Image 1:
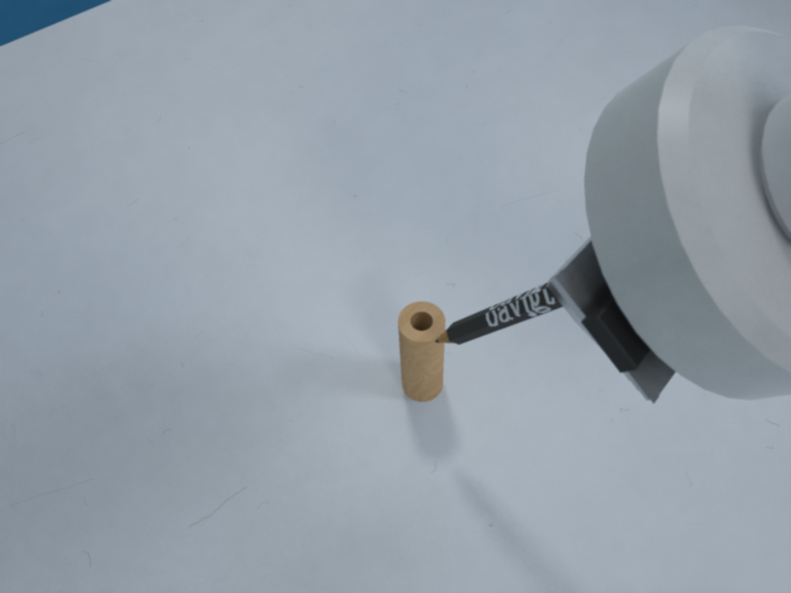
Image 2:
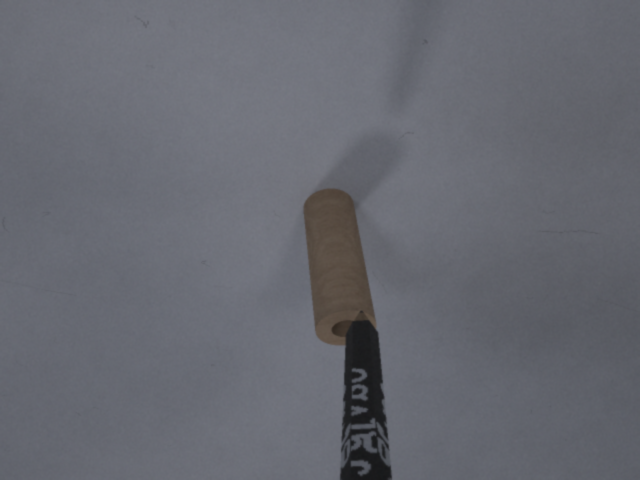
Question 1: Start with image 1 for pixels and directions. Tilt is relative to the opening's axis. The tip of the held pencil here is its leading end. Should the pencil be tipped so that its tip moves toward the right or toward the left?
Its tip should move toward the right.

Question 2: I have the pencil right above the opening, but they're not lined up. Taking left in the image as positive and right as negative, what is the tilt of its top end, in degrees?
-29°

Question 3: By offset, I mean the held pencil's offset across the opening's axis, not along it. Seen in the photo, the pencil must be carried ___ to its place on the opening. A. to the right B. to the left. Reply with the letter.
B

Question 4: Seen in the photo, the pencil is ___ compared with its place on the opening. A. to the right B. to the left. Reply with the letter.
A

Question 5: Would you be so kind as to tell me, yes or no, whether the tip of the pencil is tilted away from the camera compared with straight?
Yes

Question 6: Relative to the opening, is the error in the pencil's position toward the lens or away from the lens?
Toward the lens
